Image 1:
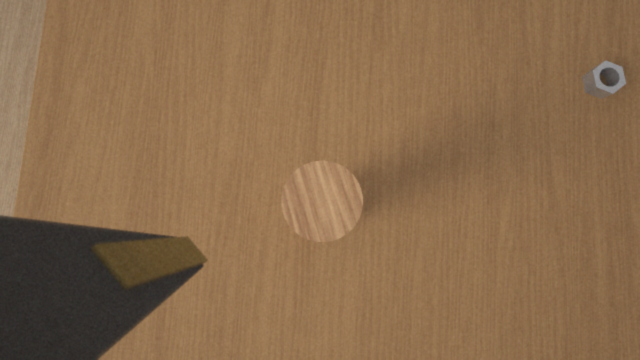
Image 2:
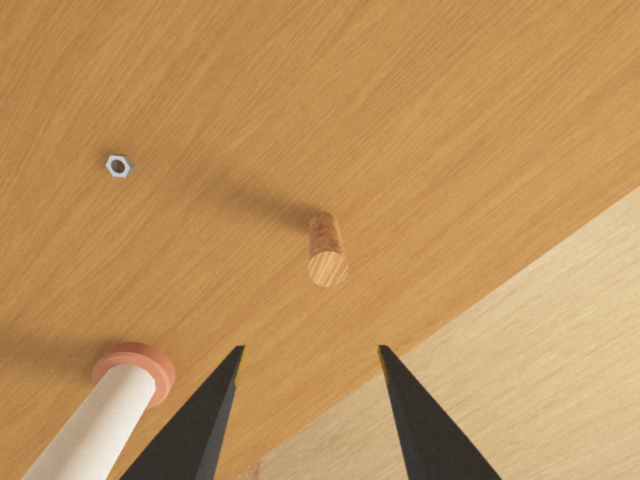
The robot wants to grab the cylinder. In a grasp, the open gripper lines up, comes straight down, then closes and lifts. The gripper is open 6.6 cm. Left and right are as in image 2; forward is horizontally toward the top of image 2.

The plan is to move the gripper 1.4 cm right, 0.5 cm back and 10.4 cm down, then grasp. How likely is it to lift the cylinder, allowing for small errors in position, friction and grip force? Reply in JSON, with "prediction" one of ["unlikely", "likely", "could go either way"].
{"prediction": "likely"}

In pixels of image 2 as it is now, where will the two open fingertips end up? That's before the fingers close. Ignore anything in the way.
(289, 265) and (369, 265)

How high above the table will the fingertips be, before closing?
7.8 cm
